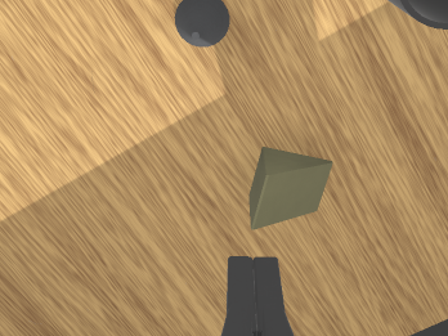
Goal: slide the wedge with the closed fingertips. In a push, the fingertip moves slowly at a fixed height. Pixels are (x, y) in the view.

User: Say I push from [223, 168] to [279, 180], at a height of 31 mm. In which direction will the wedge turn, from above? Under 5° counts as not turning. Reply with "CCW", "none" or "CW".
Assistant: CW
